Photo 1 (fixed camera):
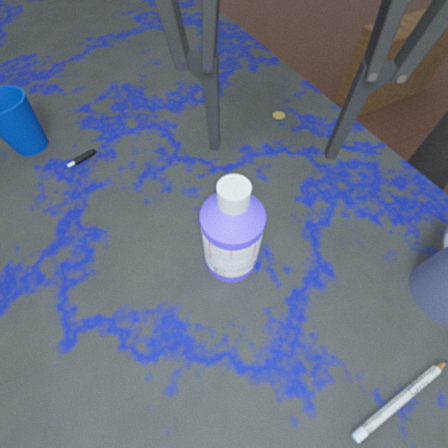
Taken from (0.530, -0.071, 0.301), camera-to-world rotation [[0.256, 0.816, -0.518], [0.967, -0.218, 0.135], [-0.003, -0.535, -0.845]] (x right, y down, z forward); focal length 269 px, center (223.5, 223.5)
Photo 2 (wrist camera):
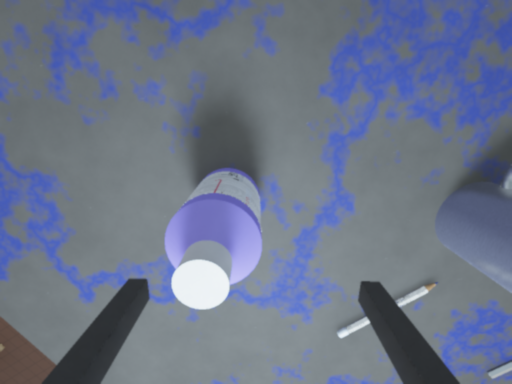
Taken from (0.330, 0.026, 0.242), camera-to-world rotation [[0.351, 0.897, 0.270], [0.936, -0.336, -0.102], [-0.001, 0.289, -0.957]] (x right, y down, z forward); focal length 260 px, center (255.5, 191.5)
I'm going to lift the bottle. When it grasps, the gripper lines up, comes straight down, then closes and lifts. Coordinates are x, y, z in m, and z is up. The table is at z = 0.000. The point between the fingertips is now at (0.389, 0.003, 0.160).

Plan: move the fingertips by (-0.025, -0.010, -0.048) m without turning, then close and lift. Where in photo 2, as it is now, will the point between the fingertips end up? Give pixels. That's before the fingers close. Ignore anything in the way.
(220, 200)

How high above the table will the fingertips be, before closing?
0.111 m

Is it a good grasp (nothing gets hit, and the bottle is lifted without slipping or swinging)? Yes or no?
No

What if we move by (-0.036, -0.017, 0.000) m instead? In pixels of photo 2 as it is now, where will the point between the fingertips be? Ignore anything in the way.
(169, 221)

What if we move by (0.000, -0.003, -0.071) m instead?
(250, 219)

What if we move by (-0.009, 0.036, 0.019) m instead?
(361, 270)
